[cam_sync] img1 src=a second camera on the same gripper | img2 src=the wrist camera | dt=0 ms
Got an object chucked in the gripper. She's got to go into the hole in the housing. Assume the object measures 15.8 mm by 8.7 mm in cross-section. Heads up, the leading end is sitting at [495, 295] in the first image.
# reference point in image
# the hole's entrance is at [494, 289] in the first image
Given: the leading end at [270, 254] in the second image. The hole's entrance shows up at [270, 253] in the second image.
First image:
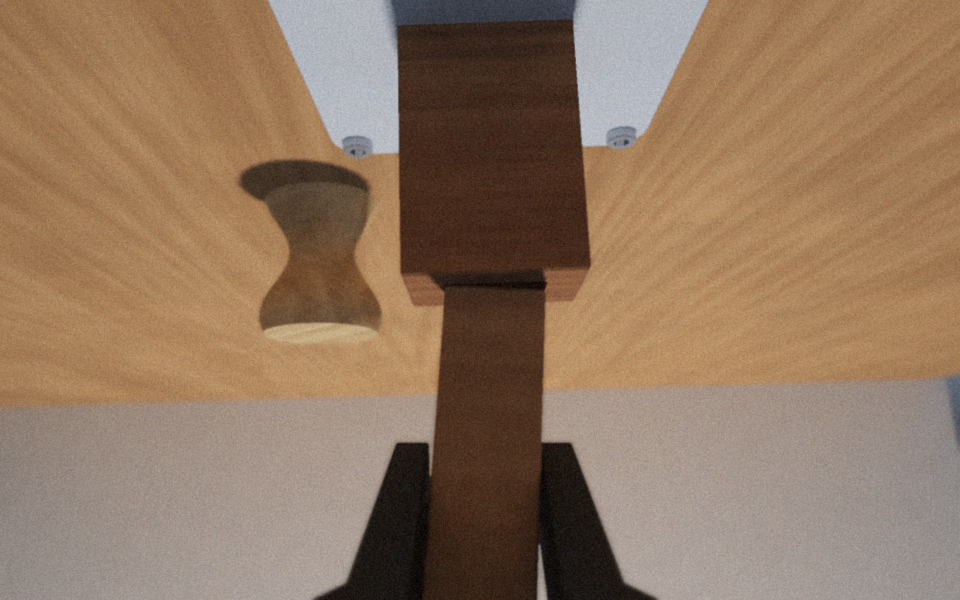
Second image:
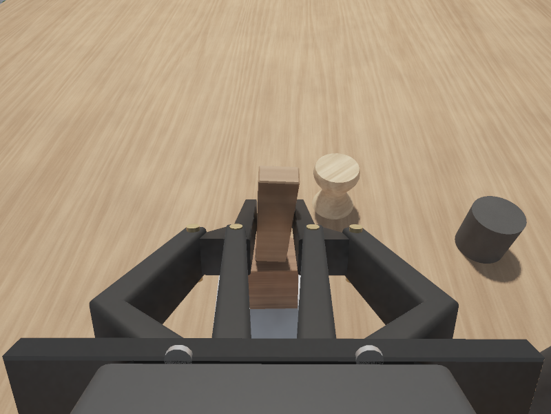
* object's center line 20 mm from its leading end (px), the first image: [488, 419]
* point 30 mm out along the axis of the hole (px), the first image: [502, 479]
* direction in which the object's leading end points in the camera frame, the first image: [0.05, -0.94, 0.32]
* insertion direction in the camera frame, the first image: [-0.04, -0.97, 0.23]
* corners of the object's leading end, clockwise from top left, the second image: [257, 247], [284, 248], [284, 261], [256, 260]
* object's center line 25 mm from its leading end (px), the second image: [273, 228]
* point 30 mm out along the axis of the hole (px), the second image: [268, 217]
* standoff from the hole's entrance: 1.2 mm
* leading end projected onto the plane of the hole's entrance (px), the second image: [271, 255]
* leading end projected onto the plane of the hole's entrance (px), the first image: [494, 288]
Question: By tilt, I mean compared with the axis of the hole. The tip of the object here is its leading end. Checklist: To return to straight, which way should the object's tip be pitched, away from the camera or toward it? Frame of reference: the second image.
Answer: The tip should be pitched 6° toward the camera.
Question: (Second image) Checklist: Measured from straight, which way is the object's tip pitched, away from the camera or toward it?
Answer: The tip is pitched 6° away from the camera.
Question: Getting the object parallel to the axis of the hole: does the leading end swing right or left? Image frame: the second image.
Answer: right
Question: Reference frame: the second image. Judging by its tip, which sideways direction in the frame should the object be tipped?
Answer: Right
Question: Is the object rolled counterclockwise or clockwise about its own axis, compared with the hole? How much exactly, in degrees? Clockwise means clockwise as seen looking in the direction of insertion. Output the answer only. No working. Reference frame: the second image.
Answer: 0 deg
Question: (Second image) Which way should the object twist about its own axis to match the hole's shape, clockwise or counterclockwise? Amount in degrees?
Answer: 0 deg
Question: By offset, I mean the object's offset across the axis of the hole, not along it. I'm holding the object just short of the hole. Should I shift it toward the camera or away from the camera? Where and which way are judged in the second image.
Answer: I should shift it away from the camera.
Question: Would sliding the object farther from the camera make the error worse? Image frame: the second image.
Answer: No
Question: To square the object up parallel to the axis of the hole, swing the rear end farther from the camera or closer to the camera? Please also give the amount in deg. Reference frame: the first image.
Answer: 6 deg farther
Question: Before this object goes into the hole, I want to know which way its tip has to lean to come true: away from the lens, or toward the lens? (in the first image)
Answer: Toward the lens
